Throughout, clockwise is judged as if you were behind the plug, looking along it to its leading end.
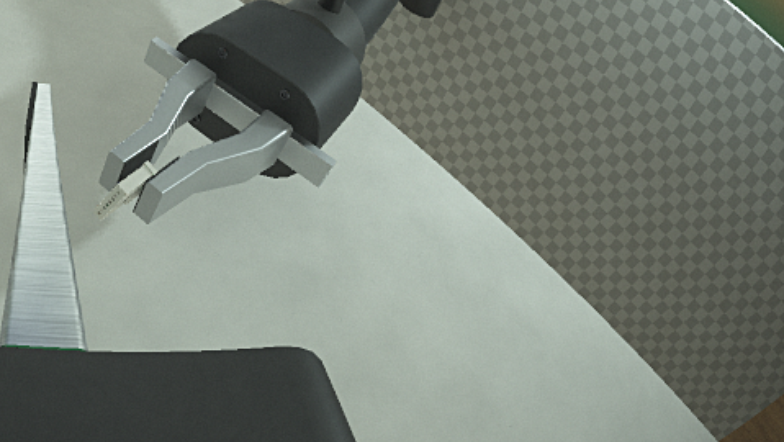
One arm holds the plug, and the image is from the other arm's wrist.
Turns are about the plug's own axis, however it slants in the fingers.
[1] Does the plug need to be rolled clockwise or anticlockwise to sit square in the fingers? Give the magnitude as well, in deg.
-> clockwise, 15°
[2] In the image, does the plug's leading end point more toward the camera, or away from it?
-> toward
